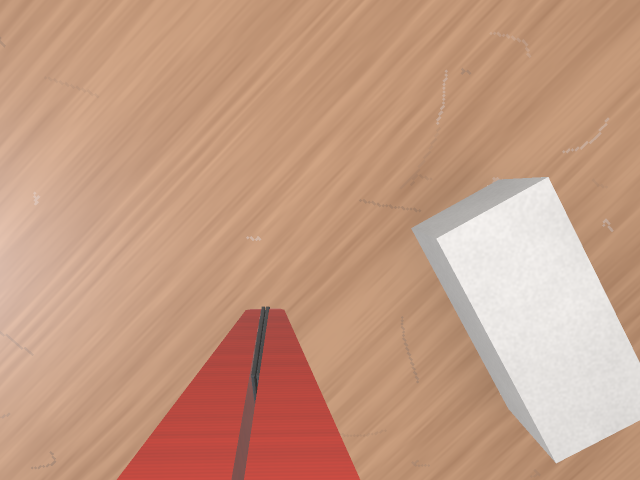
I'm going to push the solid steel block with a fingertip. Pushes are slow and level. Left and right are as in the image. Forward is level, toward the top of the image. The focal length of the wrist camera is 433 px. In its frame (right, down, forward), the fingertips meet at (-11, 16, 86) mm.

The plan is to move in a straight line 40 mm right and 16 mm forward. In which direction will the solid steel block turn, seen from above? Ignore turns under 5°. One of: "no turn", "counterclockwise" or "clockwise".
clockwise
